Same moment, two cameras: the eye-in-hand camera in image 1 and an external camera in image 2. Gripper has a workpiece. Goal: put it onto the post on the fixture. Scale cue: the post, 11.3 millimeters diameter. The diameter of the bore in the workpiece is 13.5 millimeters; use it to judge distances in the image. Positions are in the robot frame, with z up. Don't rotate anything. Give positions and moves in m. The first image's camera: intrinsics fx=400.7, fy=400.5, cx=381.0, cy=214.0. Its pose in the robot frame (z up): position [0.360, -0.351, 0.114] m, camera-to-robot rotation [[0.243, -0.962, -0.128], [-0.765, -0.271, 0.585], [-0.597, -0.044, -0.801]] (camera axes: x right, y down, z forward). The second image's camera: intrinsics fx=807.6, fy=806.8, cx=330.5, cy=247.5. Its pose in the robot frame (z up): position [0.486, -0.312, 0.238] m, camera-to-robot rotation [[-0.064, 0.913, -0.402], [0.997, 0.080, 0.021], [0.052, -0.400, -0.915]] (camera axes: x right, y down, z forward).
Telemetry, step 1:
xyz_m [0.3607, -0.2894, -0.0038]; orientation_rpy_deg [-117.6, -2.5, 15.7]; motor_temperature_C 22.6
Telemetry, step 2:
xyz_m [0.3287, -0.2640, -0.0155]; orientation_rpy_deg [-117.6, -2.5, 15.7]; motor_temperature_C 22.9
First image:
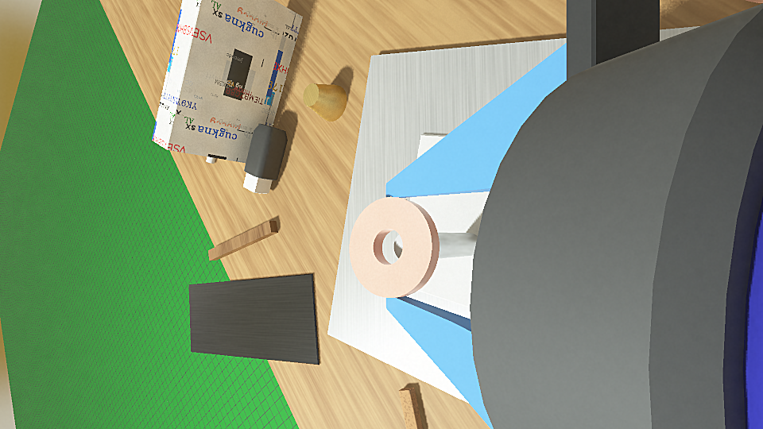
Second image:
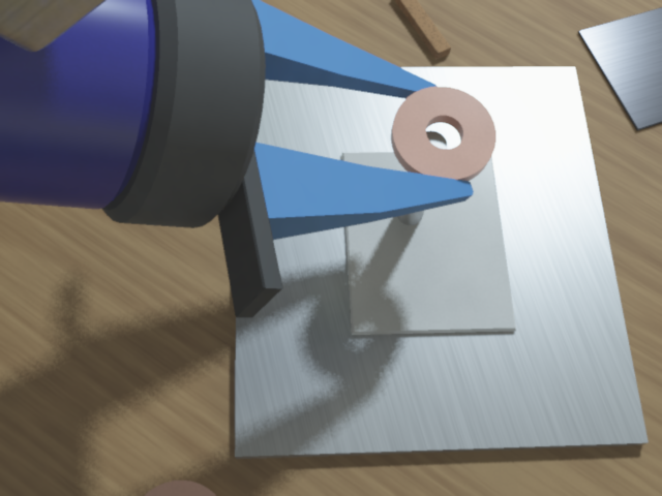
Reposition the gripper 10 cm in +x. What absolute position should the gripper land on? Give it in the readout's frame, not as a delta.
[0.4287, -0.2640, -0.0155]

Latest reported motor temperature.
22.9 C
